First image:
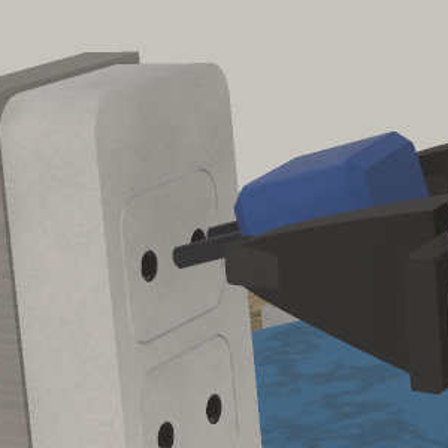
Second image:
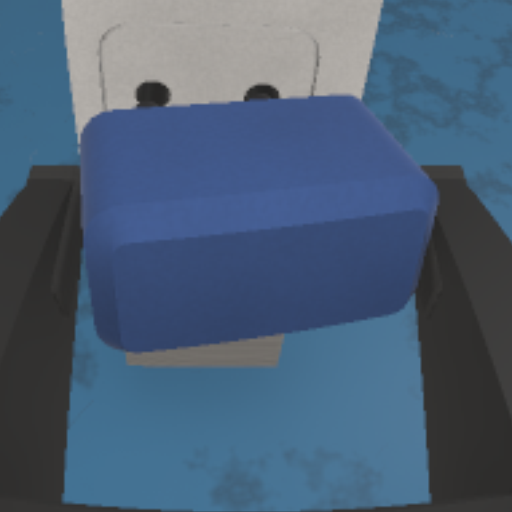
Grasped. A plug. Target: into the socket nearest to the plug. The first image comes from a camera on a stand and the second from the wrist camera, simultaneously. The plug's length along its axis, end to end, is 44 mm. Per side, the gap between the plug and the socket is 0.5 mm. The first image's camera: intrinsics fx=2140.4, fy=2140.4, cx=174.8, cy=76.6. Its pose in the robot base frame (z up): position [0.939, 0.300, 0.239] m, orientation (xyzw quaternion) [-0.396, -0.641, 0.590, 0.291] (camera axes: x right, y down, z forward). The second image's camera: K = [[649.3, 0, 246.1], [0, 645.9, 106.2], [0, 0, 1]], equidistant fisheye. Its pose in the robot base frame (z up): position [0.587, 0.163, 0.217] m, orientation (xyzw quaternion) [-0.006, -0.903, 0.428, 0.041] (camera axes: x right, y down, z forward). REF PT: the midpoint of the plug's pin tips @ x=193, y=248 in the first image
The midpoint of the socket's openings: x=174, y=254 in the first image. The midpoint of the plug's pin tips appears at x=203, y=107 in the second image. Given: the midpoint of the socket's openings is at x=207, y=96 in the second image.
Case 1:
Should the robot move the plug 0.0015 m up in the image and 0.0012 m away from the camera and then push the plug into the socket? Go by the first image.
No. That move goes the wrong way. Tilt the plug's rear end 15.1° down in the image and 6.7° toward the camera, pivoting on its tip. Shift the plug 0.0015 m down in the image and 0.0012 m away from the camera. Then guide it straight in.

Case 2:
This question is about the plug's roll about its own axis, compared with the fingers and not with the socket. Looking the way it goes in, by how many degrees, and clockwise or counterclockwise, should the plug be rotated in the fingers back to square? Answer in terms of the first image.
It should be rotated 2.4° counterclockwise back to square.

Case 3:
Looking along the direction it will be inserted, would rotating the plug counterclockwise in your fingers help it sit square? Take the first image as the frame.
Yes

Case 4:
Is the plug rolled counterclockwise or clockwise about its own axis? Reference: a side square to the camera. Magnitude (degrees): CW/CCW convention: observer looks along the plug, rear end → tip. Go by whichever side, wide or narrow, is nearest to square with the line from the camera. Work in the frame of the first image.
6.6° counterclockwise
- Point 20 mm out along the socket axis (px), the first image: x=261, y=258
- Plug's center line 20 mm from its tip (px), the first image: x=284, y=224
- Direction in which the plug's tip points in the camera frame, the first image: [-0.89, 0.26, 0.39]
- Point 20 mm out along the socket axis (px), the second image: x=207, y=178
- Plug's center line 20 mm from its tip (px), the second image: x=228, y=170
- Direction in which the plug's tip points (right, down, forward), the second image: [-0.23, -0.44, 0.87]
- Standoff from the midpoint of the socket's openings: 0.0052 m
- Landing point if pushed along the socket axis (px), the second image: x=203, y=88
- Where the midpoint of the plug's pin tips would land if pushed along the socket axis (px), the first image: x=171, y=247

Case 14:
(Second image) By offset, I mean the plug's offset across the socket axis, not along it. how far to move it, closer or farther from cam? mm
farther, 1.7 mm

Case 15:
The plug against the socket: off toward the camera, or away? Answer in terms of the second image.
toward the camera
